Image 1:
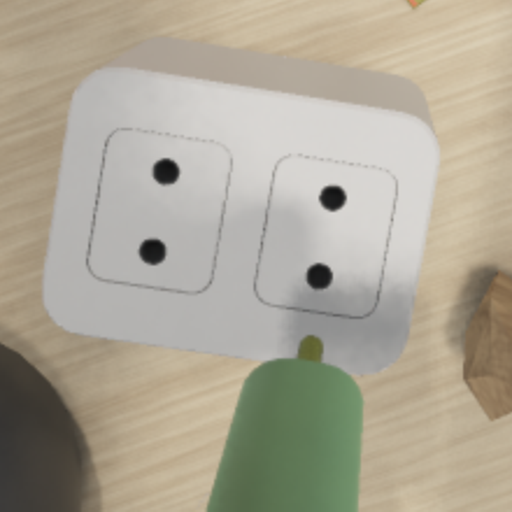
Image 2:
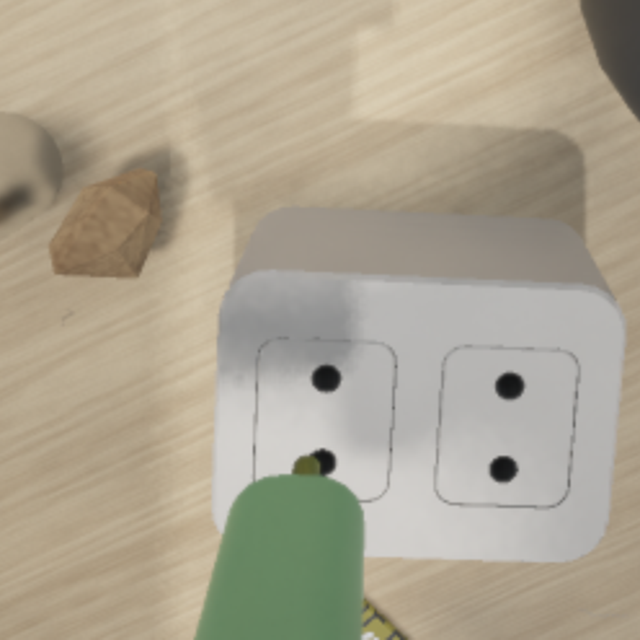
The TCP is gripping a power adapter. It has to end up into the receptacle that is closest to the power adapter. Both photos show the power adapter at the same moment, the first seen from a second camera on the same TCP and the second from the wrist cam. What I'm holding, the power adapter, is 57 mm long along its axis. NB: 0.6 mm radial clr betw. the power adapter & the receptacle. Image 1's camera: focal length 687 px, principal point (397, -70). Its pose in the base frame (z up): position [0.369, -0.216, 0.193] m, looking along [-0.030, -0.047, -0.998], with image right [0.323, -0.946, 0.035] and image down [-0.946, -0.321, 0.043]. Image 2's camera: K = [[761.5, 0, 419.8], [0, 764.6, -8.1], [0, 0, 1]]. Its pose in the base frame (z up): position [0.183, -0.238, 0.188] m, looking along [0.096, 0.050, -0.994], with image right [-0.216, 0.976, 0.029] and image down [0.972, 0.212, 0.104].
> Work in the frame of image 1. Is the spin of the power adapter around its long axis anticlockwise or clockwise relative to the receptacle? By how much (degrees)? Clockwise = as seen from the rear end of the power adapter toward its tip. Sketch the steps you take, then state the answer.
Across its tip, its midline runs from (291, 391) to (314, 395)
Matched to the receptacle, that would run from (291, 391) to (314, 395)
So it's rolled about 0°
Answer: 0°
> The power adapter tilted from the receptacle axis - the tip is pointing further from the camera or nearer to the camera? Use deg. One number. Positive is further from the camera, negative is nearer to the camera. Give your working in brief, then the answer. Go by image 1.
Tip at (303, 393)
20 mm back along its center line: (285, 496)
If it were straight, that would be at (289, 489)
The difference has a component of 8.1 px further from the camera
At about 6.47 px/mm, that's 8.1 / 6.47 = 1.3 mm
Its rear end leans asin(1.3 / 20) = 4° that way, so its tip points nearer to the camera
Answer: -4
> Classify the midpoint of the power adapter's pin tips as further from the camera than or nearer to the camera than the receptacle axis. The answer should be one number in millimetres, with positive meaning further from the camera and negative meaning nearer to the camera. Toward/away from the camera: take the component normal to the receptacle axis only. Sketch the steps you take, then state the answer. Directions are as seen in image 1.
Image 1: tip at (303, 393), receptacle at (326, 237)
Image 2: tip at (303, 523), receptacle at (324, 421)
Let g be the gap along the axis, d the offset away from image 1's camera, and s the offset to the right in image 1
s ≈ -0.2 mm
In image 1 it looks 25.7 mm out along the axis: 0.45 g + 0.89 d = 25.7
In image 2 it looks 14.6 mm out along the axis: 0.58 g - 0.81 d + 0.1 s = 14.6
Solving: g = 38.4 mm, d = 9.5 mm
Answer: 9.5
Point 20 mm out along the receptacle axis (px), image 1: (319, 285)
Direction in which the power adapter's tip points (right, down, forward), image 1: [0.00, -0.10, 0.99]
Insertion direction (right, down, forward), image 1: [-0.04, -0.04, 1.00]
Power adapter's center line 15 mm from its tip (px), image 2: (292, 601)
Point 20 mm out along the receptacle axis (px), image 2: (313, 492)
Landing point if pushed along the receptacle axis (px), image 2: (325, 379)
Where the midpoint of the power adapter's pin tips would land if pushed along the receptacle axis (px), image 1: (319, 276)
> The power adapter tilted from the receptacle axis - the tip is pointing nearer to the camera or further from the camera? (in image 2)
Further
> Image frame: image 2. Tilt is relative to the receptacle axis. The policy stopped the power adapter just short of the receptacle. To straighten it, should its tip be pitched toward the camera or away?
Its tip should be pitched toward the camera.
